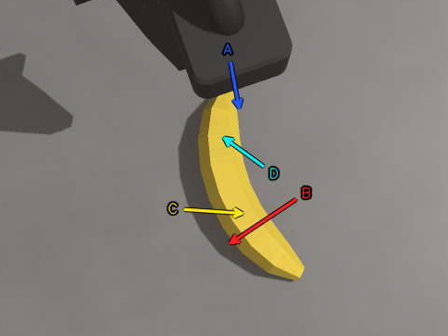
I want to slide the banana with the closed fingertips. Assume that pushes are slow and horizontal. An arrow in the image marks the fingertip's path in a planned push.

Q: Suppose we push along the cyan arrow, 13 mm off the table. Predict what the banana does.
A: It slides, and turns counterclockwise by about 15° (seen from above).
